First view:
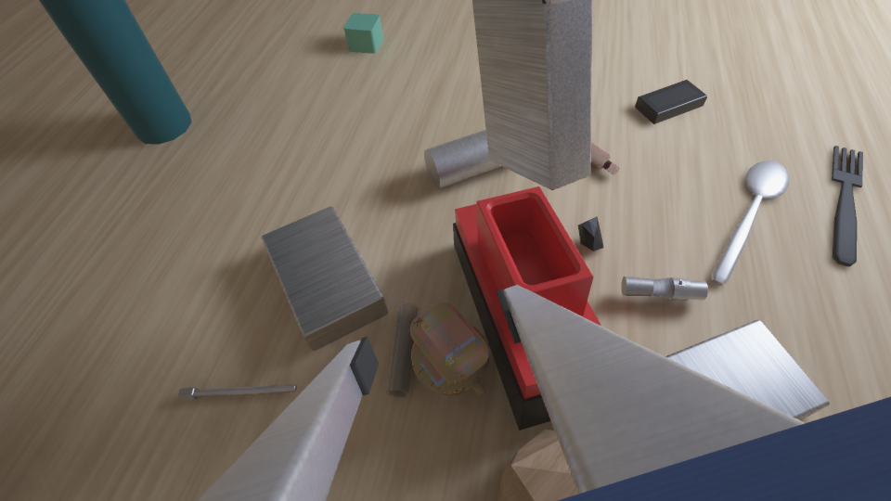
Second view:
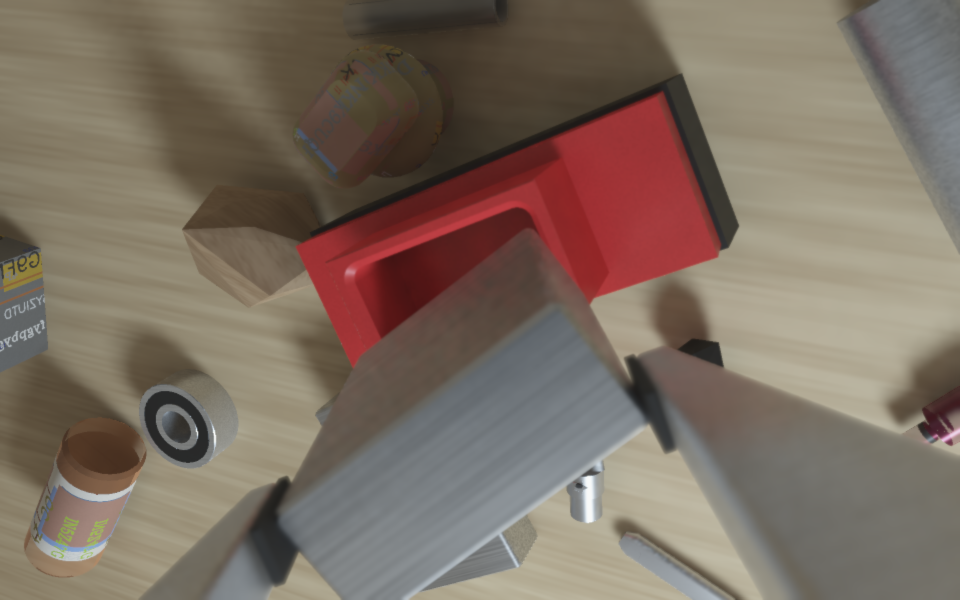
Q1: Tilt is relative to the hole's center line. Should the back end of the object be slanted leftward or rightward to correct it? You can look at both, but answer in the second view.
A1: It should be slanted leftward.
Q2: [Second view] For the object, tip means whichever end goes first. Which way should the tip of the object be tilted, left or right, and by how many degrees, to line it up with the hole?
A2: Right, 16.8 degrees
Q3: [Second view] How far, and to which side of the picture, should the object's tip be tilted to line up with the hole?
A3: 16.8° to the right
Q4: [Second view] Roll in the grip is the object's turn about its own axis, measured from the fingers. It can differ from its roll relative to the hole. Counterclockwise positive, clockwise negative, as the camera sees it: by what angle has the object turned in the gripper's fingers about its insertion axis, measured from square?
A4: 17.7°
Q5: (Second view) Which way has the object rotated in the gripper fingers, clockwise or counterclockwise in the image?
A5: Counterclockwise
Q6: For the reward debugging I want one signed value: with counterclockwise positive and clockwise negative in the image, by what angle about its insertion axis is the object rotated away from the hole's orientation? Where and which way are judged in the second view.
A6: 14.8°
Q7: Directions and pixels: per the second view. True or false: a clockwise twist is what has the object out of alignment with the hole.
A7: False
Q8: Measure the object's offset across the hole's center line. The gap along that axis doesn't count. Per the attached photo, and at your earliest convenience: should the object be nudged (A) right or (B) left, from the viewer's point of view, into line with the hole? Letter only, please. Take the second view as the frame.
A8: B
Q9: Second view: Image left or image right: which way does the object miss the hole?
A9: Image right
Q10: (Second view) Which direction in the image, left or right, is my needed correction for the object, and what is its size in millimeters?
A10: Left, 15.5 mm
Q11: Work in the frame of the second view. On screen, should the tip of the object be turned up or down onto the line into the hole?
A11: up
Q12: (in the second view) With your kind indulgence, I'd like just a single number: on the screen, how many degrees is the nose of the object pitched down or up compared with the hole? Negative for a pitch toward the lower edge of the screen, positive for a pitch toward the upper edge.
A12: -7.5°
